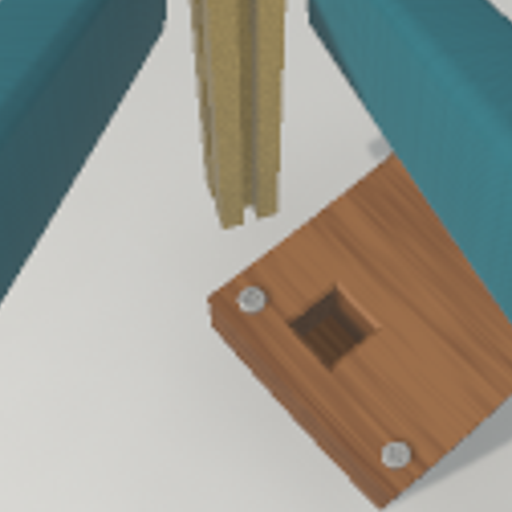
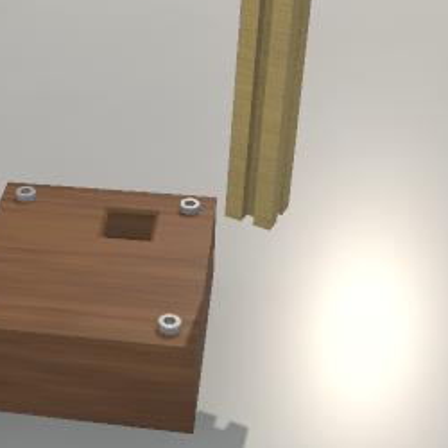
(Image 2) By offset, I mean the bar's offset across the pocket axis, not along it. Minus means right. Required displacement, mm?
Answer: 27.0 mm

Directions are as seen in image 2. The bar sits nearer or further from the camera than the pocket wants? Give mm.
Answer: Nearer, 3.8 mm.

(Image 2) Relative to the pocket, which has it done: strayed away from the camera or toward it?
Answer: toward

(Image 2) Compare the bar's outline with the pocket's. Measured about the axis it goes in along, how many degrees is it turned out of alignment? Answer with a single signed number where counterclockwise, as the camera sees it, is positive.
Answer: -21 degrees

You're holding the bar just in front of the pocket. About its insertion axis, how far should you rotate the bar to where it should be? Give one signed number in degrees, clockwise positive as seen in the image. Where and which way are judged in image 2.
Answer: -21°

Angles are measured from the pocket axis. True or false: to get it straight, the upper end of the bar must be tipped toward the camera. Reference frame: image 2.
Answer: False

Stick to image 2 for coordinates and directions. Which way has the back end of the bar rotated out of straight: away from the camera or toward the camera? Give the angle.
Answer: Toward the camera, 2°
